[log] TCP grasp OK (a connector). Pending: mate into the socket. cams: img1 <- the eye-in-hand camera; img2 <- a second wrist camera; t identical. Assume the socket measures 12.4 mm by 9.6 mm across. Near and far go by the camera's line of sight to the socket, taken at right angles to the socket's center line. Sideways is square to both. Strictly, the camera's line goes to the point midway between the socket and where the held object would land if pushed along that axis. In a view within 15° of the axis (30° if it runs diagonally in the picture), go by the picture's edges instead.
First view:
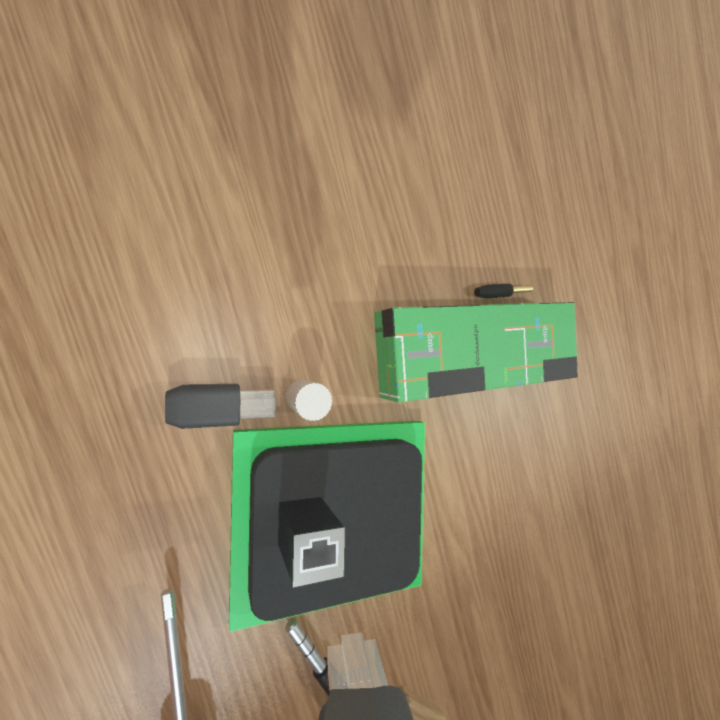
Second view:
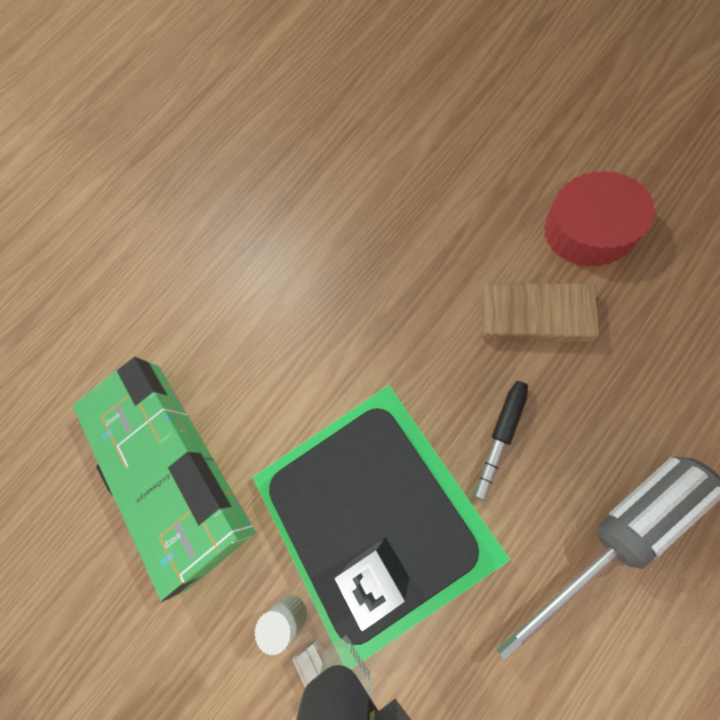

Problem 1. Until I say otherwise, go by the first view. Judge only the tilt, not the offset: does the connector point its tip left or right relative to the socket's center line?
right
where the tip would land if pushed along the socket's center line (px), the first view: (306, 558)
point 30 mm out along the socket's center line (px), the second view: (352, 620)
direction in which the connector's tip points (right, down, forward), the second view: [0.04, 0.15, 0.99]
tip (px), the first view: (351, 654)
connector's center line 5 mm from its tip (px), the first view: (355, 673)
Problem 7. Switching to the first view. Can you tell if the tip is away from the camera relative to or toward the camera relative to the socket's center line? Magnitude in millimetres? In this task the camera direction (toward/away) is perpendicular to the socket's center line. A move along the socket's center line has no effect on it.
toward, 2.2 mm
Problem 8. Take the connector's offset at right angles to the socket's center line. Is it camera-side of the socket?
Yes.
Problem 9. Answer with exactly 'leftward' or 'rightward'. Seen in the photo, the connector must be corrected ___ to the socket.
rightward
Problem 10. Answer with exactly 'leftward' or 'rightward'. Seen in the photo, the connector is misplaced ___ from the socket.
leftward
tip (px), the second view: (349, 664)
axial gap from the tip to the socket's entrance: 45.2 mm
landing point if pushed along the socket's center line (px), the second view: (375, 603)
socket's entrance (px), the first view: (319, 556)
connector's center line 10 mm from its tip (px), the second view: (346, 695)
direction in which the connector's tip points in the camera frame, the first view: [-0.18, -0.05, 0.98]
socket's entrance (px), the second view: (369, 589)
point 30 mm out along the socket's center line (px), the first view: (348, 610)
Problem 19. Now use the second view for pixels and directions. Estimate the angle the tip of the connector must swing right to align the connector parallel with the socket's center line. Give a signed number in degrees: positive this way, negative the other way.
11
